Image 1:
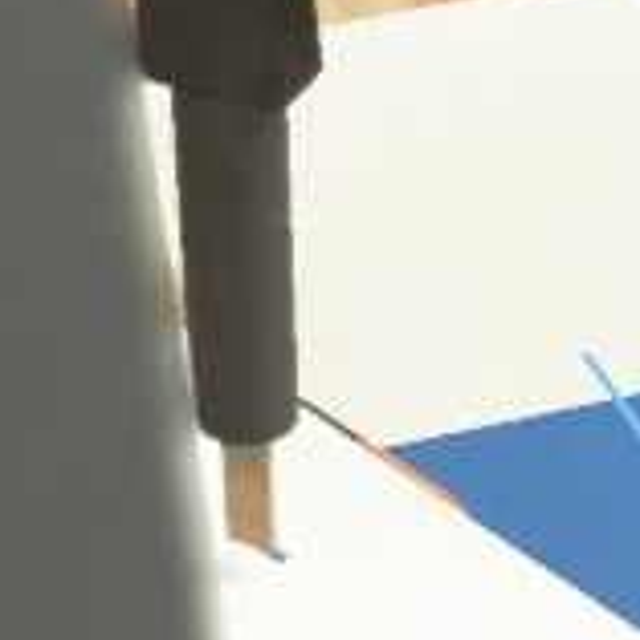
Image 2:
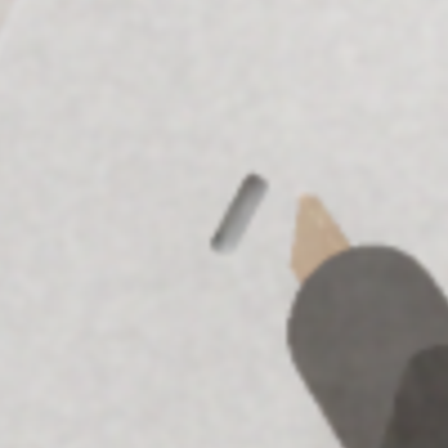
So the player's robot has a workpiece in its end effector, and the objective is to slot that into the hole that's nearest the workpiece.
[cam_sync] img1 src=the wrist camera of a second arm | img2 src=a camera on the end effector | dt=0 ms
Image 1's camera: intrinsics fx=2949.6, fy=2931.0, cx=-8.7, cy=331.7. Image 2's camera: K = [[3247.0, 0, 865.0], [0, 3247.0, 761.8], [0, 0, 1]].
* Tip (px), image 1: (251, 543)
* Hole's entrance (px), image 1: (266, 547)
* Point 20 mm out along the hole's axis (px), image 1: (262, 330)
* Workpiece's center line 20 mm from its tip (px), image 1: (240, 323)
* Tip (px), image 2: (303, 231)
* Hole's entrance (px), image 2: (239, 214)
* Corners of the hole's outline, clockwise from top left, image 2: (248, 169), (272, 181), (230, 258), (206, 247)
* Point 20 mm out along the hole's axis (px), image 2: (335, 369)
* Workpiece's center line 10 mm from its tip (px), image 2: (355, 309)
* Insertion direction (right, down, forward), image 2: [-0.36, -0.47, 0.81]
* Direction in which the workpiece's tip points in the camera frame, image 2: [-0.37, -0.48, 0.79]
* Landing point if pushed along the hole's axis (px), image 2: (292, 214)
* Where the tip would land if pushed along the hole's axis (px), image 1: (252, 568)

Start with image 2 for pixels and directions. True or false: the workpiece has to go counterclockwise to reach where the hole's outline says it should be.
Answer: False.

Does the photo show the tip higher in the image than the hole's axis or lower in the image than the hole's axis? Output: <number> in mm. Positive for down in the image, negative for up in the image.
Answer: 0.4

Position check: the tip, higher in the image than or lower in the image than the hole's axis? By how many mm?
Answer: Lower, 0.4 mm

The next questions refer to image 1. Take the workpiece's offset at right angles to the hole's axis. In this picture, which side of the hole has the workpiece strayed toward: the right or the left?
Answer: It has strayed toward the left.

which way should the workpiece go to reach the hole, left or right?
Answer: right
